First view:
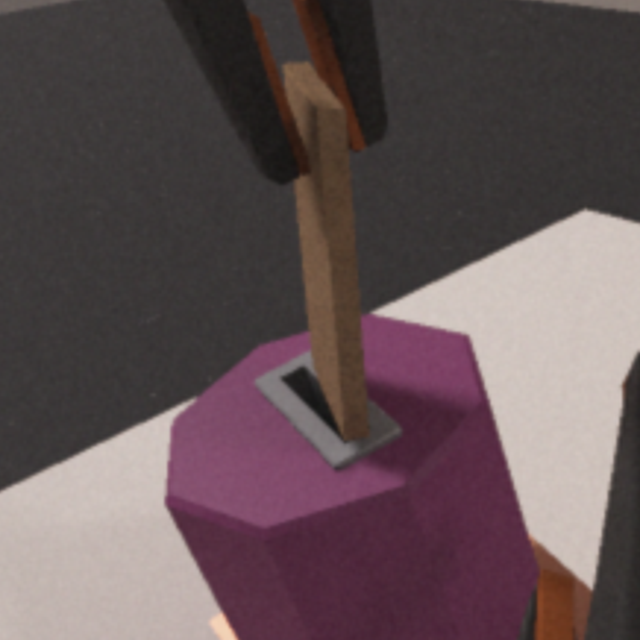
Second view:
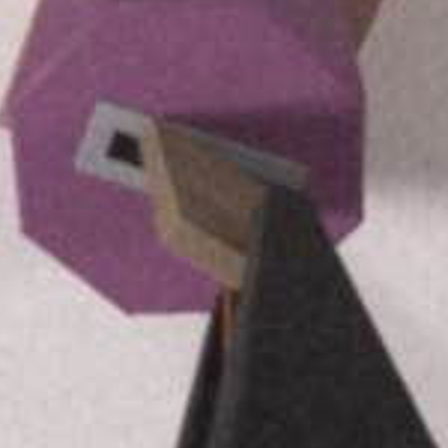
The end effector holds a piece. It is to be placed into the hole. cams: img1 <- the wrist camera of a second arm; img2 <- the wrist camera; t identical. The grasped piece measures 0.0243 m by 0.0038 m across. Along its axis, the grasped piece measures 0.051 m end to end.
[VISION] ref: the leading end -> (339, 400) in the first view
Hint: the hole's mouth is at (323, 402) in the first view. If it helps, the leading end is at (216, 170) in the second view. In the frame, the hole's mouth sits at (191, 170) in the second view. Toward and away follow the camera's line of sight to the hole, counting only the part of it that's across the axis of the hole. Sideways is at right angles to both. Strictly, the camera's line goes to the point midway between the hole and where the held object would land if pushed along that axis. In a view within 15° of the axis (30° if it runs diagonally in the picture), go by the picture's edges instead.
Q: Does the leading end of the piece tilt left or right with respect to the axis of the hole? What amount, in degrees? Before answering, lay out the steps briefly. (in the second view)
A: Leading end at (216, 170)
30 mm back along its center line: (240, 230)
If it were straight, that would be at (216, 278)
The difference has a component of 23.4 px right
At about 8.05 px/mm, that's 23.4 / 8.05 = 2.9 mm
Its back end leans asin(2.9 / 30) = 6° that way, so its leading end points left
Final answer: left, 6°
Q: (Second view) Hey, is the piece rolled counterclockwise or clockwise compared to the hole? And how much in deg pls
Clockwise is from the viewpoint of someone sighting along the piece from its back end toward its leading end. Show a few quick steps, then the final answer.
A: Across its leading end, its midline runs from (209, 180) to (223, 159)
Matched to the hole, that would run from (211, 182) to (220, 158)
So it's rolled about 13° clockwise
Final answer: clockwise, 13°
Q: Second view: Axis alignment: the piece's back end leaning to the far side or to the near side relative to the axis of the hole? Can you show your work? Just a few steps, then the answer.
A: If it were straight, the piece would be seen about 27° from end-on
It's seen about 15° from end-on
Its back end leans 27 - 15 = 12° to the near side, so its leading end points to the far side
Final answer: near side
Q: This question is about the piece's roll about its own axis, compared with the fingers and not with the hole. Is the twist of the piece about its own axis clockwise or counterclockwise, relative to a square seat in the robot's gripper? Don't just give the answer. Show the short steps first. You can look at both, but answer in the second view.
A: Across its leading end, its midline runs from (209, 180) to (223, 159)
Square in the fingers, that would run from (211, 182) to (220, 158)
So it's rolled about 14° clockwise
Final answer: clockwise
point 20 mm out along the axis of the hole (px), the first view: (283, 300)
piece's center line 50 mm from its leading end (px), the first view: (313, 93)
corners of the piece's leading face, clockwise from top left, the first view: (312, 367), (335, 363), (369, 437), (344, 442)
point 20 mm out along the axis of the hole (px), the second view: (189, 238)
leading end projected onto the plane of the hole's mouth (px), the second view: (216, 167)
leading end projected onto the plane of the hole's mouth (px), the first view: (341, 405)
